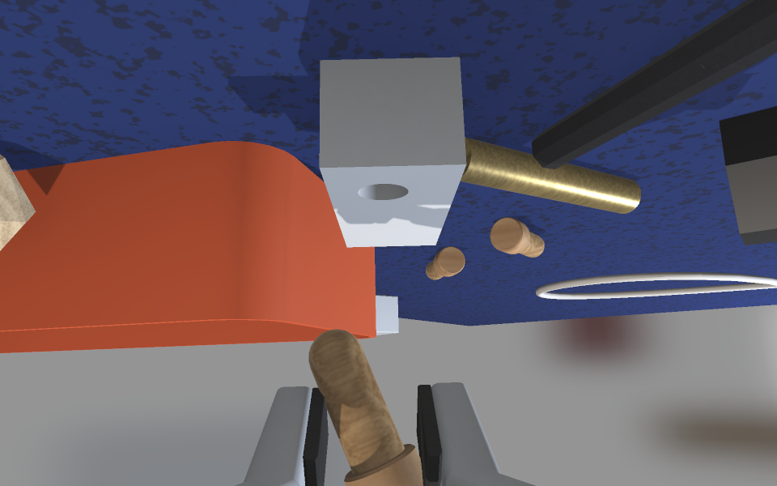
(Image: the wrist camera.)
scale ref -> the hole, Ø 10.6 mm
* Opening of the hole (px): [383, 192]
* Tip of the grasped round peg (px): [325, 331]
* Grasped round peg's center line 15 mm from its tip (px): [357, 407]
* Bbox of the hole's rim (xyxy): [357, 183, 408, 200]
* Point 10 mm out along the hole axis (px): [384, 238]
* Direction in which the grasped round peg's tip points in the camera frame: [-0.40, -0.89, 0.19]
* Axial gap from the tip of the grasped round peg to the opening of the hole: 28.7 mm
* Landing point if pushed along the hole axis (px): [326, 187]
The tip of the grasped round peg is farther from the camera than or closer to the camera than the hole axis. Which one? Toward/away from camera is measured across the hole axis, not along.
Closer
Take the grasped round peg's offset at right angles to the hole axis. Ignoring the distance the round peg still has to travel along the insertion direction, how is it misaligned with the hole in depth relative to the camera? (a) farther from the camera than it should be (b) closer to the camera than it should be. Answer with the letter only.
b
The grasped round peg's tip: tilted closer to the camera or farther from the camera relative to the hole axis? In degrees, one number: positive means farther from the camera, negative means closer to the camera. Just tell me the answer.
0
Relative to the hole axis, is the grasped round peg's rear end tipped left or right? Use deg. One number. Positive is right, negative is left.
+23
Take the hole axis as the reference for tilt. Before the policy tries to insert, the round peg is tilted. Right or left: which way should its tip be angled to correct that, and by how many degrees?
Right, 23 degrees
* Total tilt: 23°
